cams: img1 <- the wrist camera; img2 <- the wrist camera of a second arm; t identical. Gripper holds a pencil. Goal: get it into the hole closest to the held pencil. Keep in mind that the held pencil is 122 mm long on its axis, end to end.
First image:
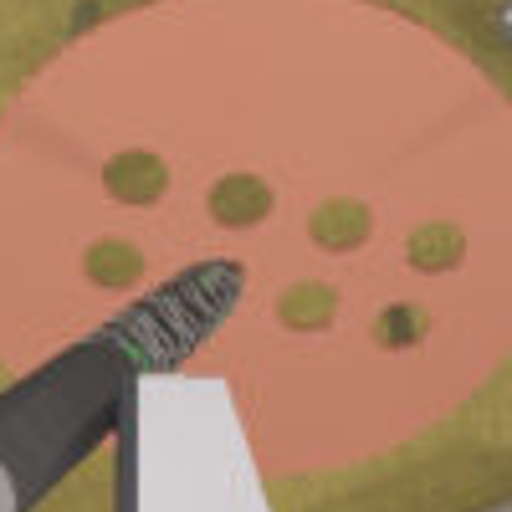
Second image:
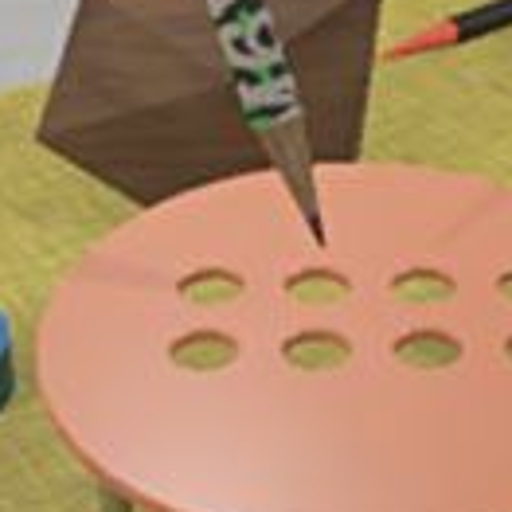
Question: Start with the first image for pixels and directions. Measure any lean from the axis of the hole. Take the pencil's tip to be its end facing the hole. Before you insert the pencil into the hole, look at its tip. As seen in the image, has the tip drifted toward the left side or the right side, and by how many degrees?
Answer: The right side, 11 degrees
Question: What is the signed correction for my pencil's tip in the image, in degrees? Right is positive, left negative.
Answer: -11°
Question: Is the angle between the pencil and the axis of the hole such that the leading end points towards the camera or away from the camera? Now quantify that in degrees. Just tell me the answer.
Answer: away, 26 degrees
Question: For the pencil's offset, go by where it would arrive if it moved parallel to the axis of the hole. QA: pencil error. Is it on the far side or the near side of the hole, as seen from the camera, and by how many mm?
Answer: Far side, 5.0 mm
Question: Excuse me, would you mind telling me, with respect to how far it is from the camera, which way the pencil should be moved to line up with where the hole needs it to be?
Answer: Nearer the camera
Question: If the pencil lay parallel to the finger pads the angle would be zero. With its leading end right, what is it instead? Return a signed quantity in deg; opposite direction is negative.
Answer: 18
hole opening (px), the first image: [240, 203]
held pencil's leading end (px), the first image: [241, 265]
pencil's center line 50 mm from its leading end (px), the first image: [163, 328]
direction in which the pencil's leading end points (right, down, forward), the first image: [0.29, -0.22, 0.93]
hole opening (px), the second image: [317, 284]
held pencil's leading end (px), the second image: [323, 247]
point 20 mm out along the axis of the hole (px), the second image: [315, 178]
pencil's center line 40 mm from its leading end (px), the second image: [237, 6]
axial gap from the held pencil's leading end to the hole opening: 10.5 mm
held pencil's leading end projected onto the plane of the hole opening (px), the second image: [324, 302]
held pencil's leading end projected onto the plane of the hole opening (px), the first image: [238, 229]
